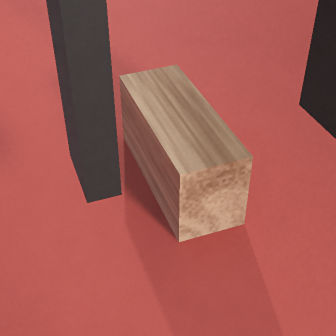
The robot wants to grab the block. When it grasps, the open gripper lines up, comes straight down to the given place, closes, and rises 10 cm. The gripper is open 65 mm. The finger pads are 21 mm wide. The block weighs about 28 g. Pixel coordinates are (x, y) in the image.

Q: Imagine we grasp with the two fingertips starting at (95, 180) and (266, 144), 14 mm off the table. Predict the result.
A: It's held firmly, and lifts cleanly.
